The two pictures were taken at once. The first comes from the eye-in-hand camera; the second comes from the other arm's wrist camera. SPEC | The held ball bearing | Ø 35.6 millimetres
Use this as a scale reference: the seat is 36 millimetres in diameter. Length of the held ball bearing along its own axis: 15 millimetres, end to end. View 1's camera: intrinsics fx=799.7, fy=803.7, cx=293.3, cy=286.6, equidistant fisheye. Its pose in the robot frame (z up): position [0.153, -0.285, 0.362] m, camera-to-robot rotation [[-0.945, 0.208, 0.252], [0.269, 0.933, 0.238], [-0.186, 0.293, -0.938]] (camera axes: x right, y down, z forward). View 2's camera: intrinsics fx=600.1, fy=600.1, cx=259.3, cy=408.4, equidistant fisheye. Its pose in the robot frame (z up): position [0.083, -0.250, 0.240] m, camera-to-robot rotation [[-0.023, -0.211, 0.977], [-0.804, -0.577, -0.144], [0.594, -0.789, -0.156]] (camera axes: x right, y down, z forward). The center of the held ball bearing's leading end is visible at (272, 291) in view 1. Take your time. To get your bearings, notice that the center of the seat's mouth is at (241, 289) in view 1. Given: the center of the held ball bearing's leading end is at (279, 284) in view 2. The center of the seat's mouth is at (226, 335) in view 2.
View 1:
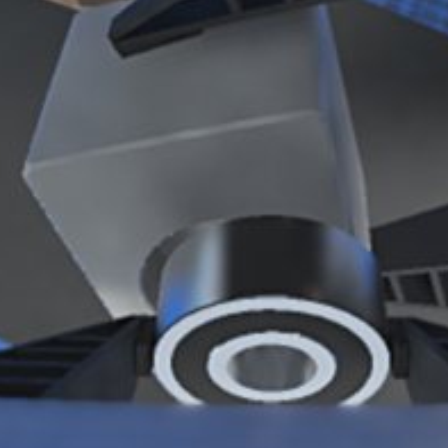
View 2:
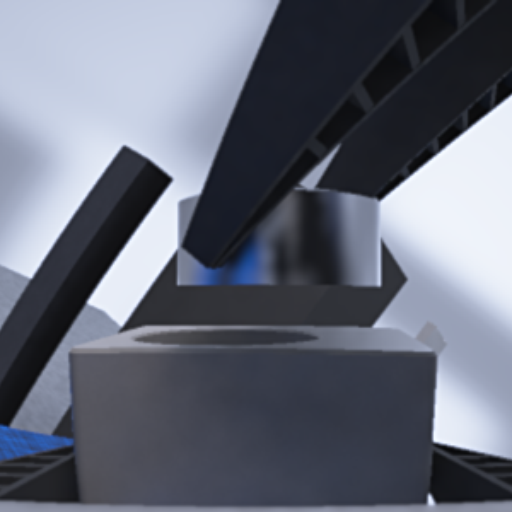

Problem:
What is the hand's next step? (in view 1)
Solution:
Shift the held ball bearing 5.2 mm left and 12.5 mm to the far side. Then push it straight in.
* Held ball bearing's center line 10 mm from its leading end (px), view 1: (271, 343)
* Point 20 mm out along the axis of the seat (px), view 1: (238, 385)
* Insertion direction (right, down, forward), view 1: [-0.01, -0.79, 0.61]
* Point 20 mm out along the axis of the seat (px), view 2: (225, 232)
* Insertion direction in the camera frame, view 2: [0.00, 0.98, 0.21]
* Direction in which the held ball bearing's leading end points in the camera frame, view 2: [0.00, 0.98, 0.21]
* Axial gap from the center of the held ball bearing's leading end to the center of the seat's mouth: 10.0 mm
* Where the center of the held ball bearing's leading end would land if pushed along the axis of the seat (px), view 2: (278, 340)
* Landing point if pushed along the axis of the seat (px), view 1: (272, 243)
